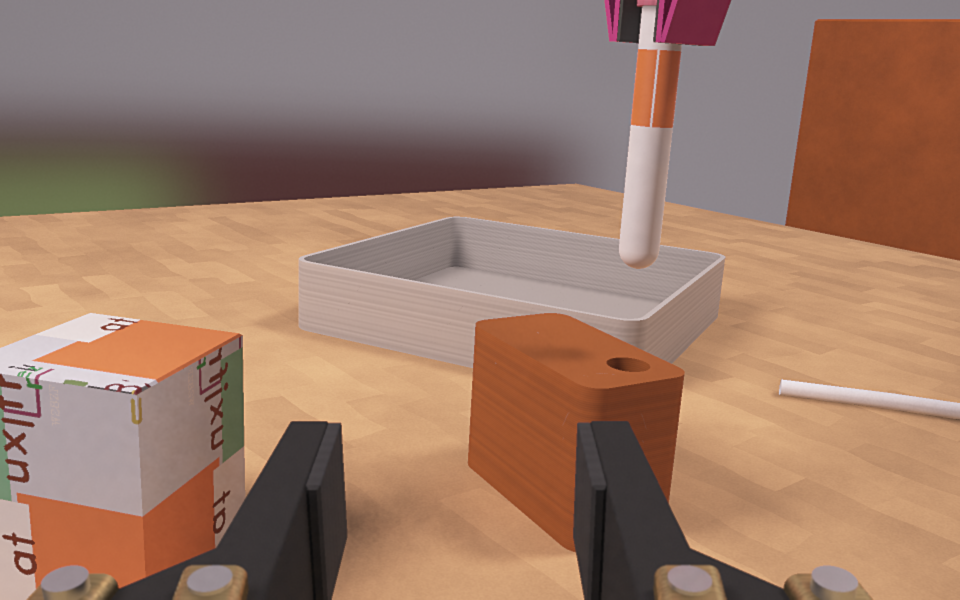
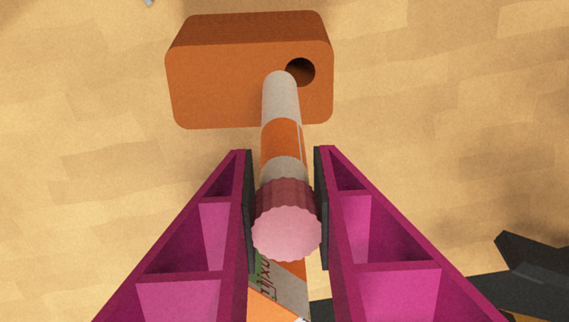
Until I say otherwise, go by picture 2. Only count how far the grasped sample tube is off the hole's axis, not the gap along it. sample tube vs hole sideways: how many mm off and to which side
8.1 mm, left
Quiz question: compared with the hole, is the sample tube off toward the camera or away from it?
Toward it
